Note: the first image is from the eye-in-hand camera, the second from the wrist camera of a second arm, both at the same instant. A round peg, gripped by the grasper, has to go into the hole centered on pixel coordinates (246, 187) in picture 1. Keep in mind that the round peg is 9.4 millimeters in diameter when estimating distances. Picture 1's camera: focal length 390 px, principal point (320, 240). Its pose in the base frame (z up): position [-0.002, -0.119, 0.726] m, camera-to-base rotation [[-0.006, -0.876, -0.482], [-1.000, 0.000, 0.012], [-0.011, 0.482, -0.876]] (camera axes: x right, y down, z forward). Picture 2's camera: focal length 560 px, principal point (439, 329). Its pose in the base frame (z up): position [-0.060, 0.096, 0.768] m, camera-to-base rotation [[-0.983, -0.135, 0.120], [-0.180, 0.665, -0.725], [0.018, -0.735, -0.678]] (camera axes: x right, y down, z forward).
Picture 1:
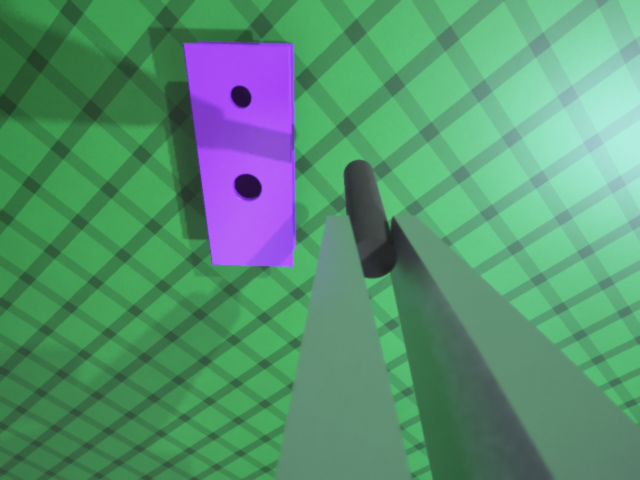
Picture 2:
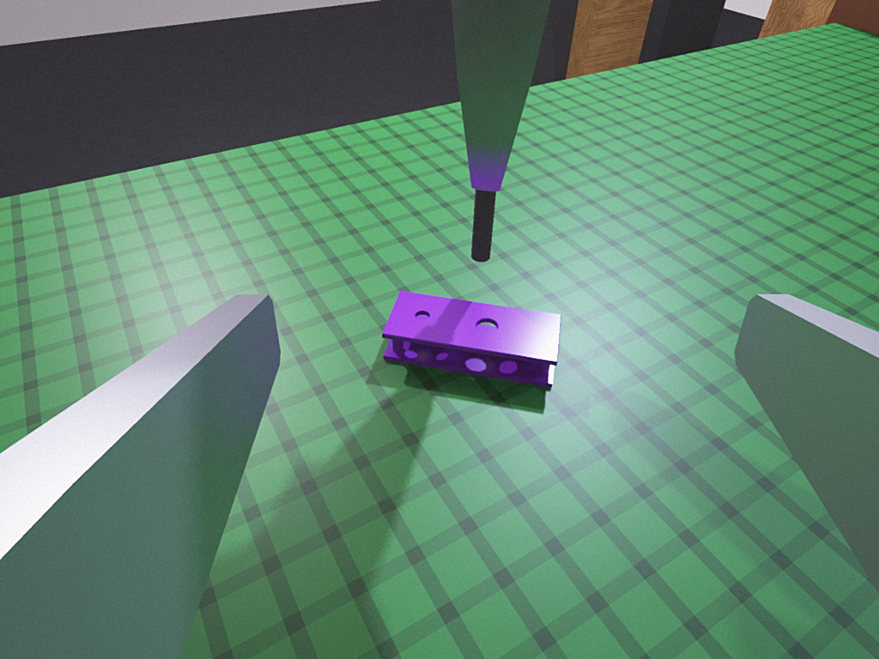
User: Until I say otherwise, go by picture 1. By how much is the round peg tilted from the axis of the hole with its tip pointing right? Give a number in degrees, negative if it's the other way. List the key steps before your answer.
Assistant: Tip at (358, 174)
50 mm back along its center line: (373, 257)
If it were straight, that would be at (377, 258)
The difference has a component of 4.5 px left
At about 4.95 px/mm, that's 4.5 / 4.95 = 0.9 mm
Its rear end leans asin(0.9 / 50) = 1° that way, so its tip points right
Answer: +1

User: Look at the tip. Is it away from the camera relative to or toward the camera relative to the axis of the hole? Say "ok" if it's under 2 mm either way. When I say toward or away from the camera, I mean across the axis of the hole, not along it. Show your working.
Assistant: Picture 1: tip at (358, 174), hole at (246, 187)
Picture 2: tip at (480, 256), hole at (487, 325)
Let g be the gap along the axis, d the offset away from picture 1's camera, and s the offset to the right in picture 1
s ≈ 35.4 mm
In picture 1 it looks -19.1 mm out along the axis: 0.4 g + 0.87 d - 0.29 s = -19.1
In picture 2 it looks 33.2 mm out along the axis: 0.74 g - 0.15 d + 0.65 s = 33.2
Solving: g = 10.7 mm, d = -15.1 mm
Answer: Toward

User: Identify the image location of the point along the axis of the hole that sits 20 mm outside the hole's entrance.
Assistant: (235, 211)

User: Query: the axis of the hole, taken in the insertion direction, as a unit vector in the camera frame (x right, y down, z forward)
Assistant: [0.01, -0.48, 0.88]

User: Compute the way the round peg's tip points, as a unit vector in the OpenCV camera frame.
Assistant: [0.03, -0.48, 0.88]

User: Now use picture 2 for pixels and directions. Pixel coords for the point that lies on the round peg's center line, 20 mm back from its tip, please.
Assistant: (483, 221)

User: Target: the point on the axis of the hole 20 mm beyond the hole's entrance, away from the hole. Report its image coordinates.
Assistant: (490, 290)

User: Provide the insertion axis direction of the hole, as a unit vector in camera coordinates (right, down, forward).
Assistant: [-0.02, 0.73, 0.68]

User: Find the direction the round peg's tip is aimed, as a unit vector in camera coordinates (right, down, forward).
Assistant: [-0.01, 0.72, 0.69]

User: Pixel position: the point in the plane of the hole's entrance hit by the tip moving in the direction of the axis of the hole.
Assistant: (479, 273)

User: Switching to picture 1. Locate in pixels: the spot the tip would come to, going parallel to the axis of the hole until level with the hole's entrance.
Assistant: (356, 163)
